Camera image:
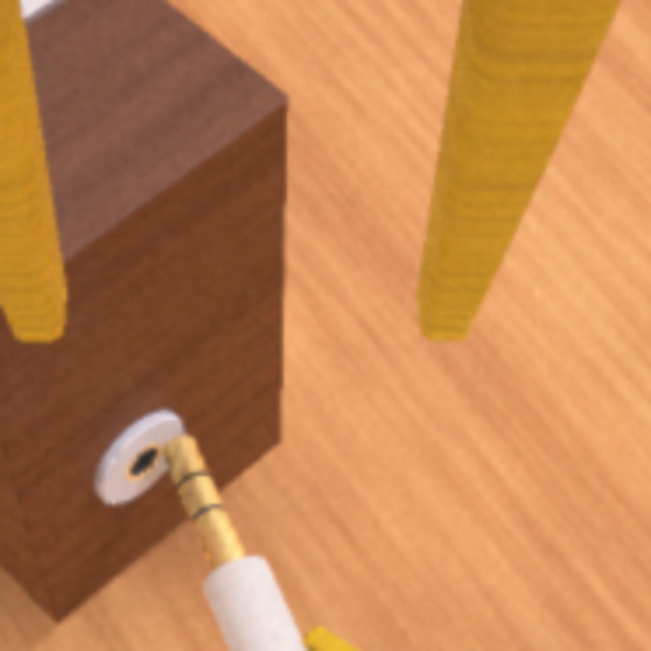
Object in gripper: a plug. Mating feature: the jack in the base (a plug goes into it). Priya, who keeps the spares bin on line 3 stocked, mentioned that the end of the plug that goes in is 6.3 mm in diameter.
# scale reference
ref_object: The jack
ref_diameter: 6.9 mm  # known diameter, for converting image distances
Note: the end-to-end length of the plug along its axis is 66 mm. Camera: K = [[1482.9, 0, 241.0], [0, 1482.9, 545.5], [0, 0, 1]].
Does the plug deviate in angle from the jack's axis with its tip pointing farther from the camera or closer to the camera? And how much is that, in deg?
Farther, 9°

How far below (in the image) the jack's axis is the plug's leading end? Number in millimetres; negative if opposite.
-6.6

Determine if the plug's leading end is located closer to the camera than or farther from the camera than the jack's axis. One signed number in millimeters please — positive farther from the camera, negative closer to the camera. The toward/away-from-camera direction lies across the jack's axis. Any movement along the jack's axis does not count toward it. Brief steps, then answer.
Tip at [176, 443], jack at [143, 462]
Gap along the axis ≈ 1.0 mm
Pushed straight in, it lands at [172, 439]
Its miss has a component of 6.0 px farther from the camera
Scale that way ≈ 2.3 px/mm
Offset = 6.0 / 2.3 = 2.6 mm
=> 2.6
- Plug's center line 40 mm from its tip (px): [256, 624]
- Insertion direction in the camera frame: [-0.68, -0.65, 0.34]
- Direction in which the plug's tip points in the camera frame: [-0.37, -0.81, 0.46]
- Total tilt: 22°
